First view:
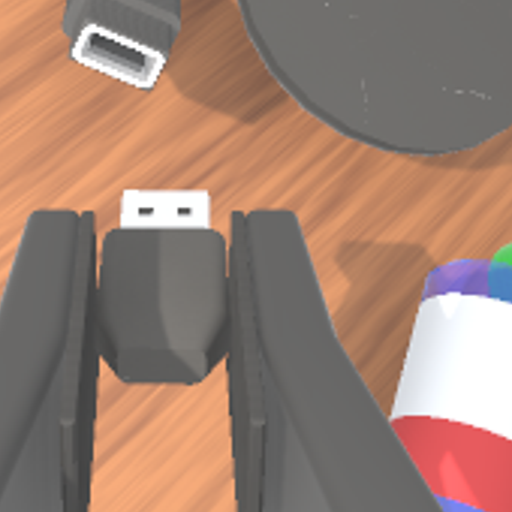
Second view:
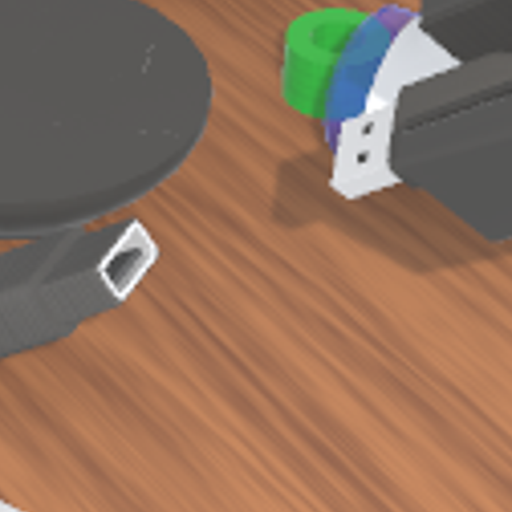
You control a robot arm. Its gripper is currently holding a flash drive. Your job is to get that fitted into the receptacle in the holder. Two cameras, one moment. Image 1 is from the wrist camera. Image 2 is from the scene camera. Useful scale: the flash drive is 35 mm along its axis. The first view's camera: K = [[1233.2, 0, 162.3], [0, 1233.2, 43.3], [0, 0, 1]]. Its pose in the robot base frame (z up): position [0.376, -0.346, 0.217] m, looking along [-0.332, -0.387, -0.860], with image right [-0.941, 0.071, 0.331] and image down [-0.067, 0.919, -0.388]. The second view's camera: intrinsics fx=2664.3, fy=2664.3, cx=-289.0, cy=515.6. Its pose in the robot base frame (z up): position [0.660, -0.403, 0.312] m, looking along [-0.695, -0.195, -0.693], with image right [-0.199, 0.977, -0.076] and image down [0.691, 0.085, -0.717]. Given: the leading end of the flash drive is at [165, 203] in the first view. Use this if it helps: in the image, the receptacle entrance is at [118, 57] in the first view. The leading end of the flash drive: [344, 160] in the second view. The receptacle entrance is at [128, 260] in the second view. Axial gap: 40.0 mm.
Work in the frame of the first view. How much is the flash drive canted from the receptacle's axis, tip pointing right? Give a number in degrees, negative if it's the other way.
1
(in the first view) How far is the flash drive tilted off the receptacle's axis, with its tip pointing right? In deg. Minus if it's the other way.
1
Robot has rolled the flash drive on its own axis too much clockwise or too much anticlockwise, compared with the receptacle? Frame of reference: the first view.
anticlockwise
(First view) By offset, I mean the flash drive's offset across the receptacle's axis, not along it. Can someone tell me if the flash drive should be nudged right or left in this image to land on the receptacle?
It should be nudged left.
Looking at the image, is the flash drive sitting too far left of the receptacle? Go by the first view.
No
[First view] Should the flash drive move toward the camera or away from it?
toward
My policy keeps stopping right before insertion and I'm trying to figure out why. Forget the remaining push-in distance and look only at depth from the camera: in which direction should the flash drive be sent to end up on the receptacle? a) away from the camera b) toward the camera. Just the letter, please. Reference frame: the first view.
b
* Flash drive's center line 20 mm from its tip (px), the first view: [163, 287]
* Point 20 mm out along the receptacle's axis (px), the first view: [113, 112]
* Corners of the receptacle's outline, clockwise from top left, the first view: [90, 29], [158, 58], [146, 83], [78, 55]
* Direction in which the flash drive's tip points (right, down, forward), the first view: [0.02, -0.41, 0.91]
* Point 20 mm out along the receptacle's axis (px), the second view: [221, 227]
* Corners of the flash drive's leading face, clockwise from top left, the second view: [341, 121], [359, 136], [348, 200], [329, 186]
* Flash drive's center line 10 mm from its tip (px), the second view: [397, 142]
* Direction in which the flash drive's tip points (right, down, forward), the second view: [-0.61, 0.18, 0.77]
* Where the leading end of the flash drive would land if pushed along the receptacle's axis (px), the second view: [152, 230]
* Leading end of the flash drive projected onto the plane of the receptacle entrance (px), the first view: [166, 77]
